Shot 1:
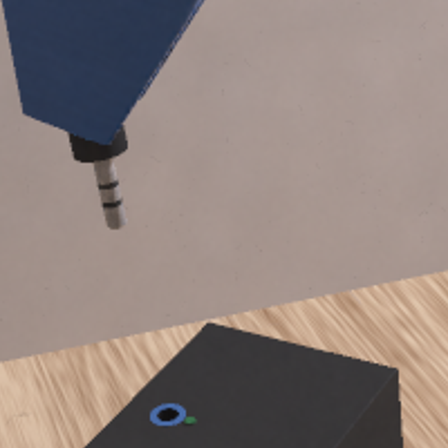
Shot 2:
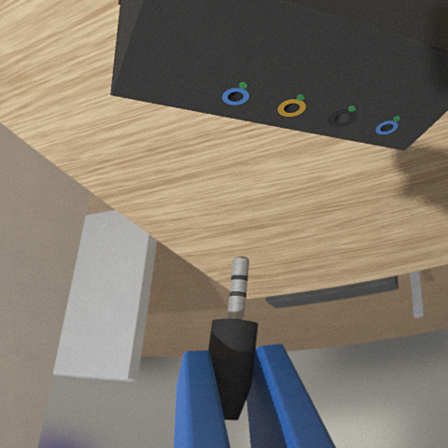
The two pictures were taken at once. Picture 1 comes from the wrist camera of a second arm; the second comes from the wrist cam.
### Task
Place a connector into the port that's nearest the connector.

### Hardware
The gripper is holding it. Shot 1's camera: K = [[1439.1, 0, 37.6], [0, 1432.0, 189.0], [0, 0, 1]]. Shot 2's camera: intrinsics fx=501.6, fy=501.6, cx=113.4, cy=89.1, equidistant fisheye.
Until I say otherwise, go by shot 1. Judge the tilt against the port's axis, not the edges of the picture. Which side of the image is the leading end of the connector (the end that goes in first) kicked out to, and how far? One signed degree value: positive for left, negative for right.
-3°
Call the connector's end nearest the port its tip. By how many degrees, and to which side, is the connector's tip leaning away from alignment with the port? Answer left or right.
3 degrees, right
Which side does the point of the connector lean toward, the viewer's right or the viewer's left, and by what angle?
The viewer's right, 3°
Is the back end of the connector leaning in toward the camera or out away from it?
away
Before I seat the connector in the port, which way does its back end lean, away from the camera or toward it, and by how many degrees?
Away from the camera, by 7 degrees.
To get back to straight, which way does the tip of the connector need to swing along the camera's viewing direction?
Away from the camera
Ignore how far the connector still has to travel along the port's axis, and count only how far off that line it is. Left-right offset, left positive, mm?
4 mm
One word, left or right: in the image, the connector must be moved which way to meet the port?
right
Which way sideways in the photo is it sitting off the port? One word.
left
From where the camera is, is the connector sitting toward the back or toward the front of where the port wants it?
back
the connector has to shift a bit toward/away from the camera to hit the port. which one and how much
toward, 2 mm
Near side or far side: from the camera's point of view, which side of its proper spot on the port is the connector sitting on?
Far side
